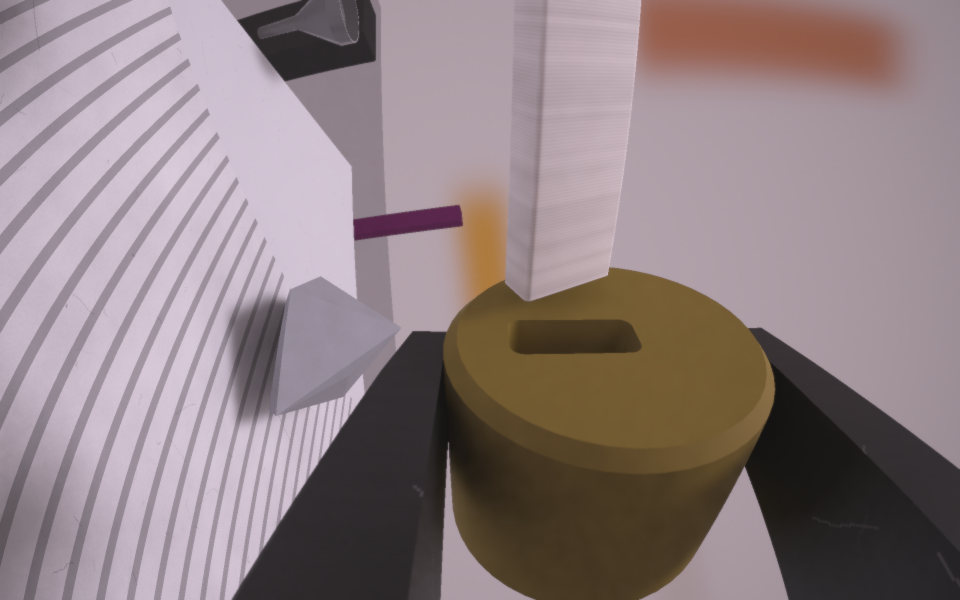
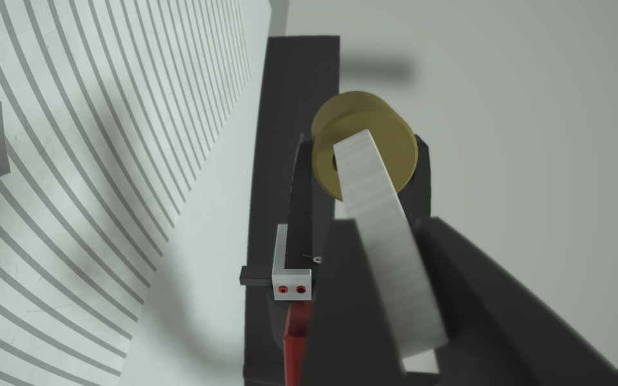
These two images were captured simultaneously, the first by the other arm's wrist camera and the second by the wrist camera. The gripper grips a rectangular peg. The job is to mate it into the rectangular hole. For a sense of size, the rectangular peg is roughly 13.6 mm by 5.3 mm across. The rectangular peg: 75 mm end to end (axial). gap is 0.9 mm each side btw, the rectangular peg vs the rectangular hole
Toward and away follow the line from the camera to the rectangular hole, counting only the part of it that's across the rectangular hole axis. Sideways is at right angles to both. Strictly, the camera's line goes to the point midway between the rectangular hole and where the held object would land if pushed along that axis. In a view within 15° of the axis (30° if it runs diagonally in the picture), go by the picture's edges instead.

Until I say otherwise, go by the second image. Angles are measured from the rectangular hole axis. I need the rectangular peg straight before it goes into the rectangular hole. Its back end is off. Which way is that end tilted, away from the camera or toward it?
Away from the camera.
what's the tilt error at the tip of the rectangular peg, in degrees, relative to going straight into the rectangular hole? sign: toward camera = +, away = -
+5°
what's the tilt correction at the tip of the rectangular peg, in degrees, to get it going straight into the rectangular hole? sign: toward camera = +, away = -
-5°
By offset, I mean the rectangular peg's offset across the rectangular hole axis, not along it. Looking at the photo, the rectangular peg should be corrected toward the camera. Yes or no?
No
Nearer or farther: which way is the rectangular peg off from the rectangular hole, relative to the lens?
Nearer
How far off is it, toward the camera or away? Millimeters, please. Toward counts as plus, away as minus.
+9 mm
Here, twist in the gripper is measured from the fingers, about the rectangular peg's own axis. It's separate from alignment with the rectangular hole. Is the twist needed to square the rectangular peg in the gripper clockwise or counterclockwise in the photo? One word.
clockwise
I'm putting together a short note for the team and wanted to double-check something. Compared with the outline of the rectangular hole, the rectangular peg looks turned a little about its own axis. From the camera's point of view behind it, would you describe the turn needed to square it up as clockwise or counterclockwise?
Clockwise
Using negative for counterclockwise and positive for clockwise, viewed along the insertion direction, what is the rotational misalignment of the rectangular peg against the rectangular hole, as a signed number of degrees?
-29°
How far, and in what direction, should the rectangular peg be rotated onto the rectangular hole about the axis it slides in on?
29 degrees clockwise
